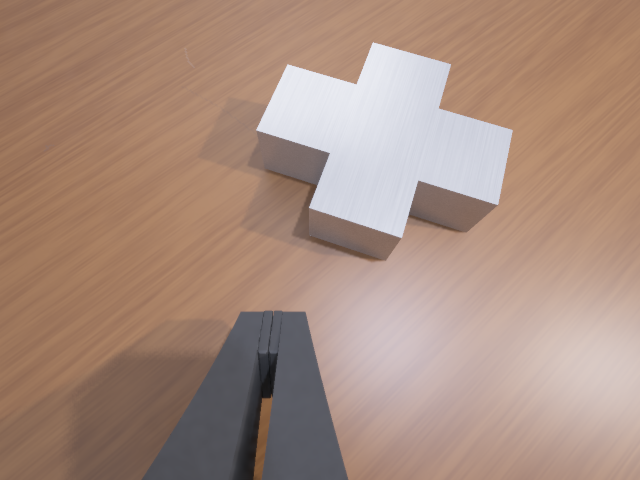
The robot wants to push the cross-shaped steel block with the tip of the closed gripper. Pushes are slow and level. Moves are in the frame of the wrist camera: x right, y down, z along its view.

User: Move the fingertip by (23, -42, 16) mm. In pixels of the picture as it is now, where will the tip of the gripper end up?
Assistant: (351, 192)

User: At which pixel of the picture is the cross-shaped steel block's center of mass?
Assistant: (379, 150)

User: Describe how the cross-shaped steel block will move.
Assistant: It slides along with almost no turn.

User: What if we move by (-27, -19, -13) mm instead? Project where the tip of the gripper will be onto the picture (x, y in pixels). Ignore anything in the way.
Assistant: (162, 271)

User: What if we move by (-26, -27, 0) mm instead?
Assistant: (185, 239)

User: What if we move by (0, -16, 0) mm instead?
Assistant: (274, 276)

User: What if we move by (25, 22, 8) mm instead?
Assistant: (357, 396)

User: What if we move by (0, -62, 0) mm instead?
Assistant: (274, 117)
